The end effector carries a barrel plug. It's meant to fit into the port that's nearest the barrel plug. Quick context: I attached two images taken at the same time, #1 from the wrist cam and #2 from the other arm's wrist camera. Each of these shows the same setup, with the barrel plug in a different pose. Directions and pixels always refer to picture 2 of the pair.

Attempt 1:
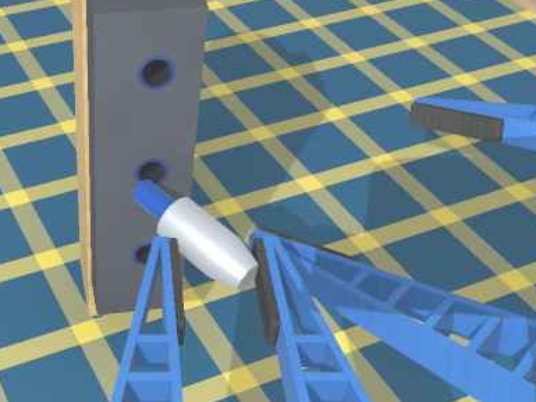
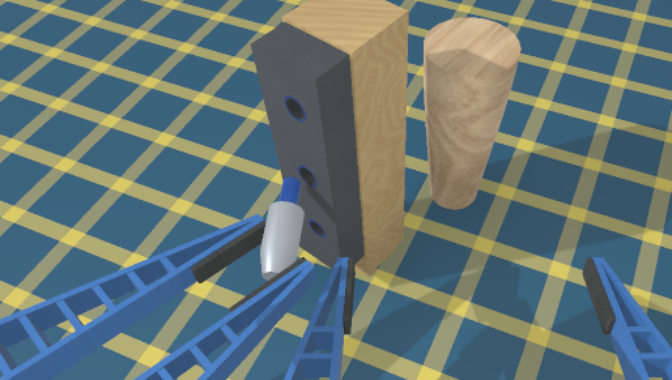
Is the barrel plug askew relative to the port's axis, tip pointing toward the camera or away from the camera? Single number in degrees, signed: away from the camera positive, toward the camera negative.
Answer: 17
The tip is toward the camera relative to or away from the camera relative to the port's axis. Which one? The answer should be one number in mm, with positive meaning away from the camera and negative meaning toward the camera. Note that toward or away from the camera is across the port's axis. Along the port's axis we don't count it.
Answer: 3.1
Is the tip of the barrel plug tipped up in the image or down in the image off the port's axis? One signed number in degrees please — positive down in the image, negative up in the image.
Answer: -31

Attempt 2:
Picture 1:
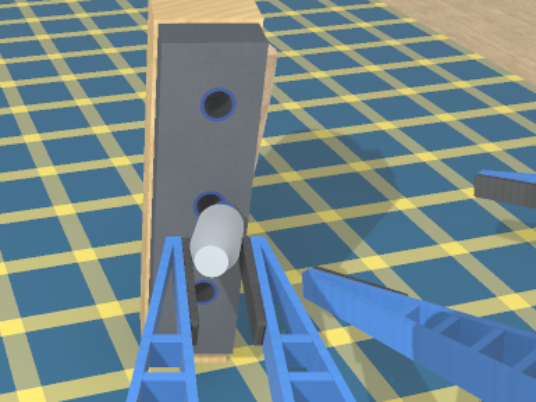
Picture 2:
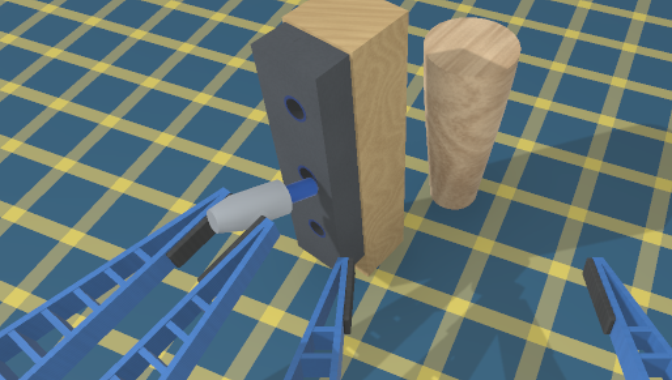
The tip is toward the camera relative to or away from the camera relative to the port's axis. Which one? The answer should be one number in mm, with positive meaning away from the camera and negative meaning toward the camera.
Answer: -1.1
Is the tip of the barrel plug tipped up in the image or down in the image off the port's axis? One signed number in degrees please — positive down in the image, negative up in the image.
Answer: 18

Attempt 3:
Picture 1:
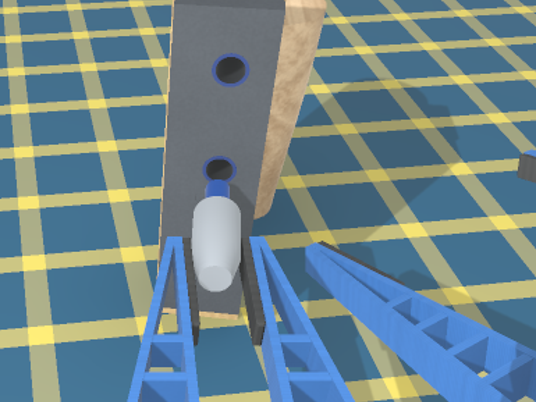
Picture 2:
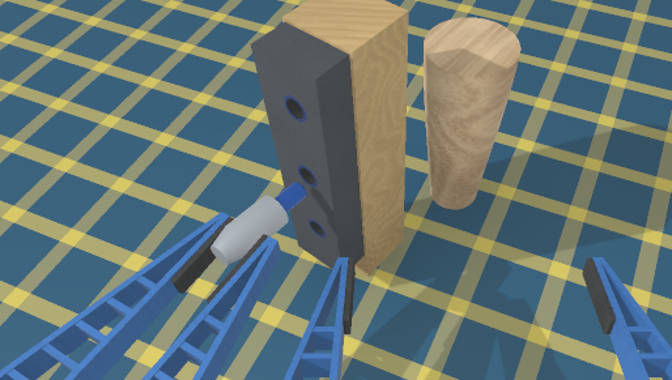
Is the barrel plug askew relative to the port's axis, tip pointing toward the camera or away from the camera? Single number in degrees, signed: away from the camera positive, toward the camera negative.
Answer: 2
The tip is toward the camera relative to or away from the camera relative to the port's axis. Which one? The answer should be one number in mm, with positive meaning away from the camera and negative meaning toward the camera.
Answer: 2.2
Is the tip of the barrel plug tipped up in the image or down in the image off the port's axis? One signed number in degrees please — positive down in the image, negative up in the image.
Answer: 1
